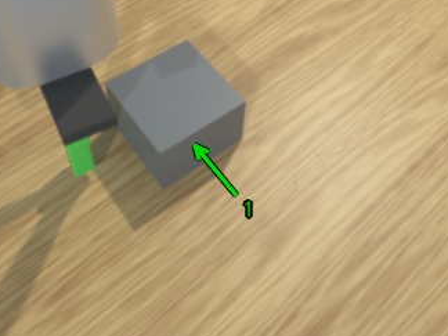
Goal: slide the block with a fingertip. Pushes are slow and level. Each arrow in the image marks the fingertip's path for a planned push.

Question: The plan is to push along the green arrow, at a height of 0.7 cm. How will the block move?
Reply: It slides along with almost no turn.
